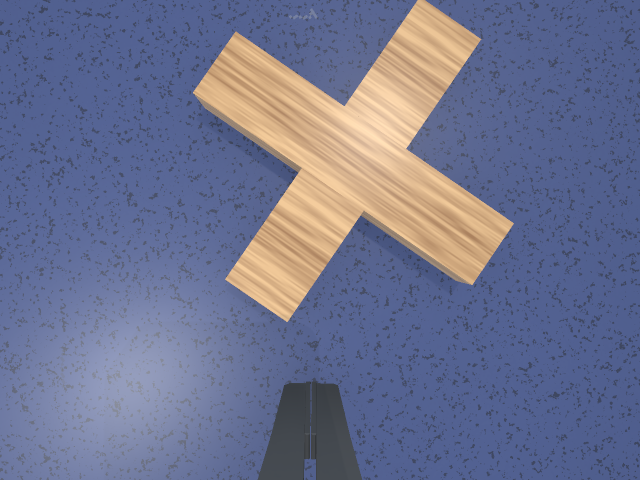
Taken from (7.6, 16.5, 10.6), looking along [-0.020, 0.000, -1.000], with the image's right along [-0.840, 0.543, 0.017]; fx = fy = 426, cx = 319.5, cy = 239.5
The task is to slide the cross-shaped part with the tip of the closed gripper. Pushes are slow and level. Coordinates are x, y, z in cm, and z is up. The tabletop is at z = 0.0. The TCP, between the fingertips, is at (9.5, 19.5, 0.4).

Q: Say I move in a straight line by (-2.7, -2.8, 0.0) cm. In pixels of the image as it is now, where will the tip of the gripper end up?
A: (340, 232)

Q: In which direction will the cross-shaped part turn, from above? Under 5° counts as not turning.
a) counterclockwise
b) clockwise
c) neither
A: b
